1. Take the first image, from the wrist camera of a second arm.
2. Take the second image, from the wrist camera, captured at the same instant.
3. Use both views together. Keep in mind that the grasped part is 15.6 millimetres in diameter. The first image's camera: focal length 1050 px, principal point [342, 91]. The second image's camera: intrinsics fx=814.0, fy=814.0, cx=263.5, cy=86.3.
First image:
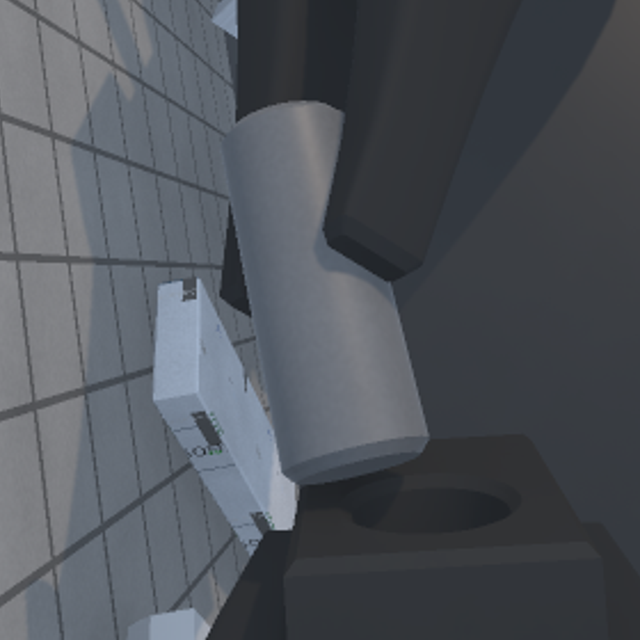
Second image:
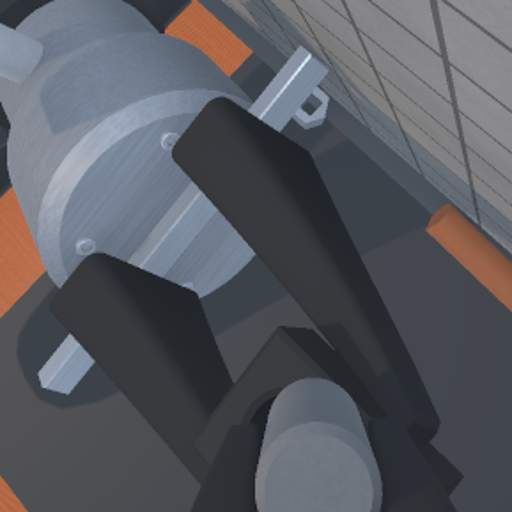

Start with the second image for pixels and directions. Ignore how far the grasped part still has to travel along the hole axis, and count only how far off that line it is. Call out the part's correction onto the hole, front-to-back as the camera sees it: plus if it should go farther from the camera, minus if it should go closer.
+7.2 mm

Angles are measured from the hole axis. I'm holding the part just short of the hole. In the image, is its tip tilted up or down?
Up

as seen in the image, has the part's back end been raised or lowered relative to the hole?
it's been lowered.

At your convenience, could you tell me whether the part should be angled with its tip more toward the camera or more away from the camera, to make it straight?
Toward

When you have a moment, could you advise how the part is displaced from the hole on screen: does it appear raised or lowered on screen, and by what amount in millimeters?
Raised, 1.9 mm

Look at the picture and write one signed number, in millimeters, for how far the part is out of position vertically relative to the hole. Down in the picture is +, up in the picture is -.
-1.9 mm
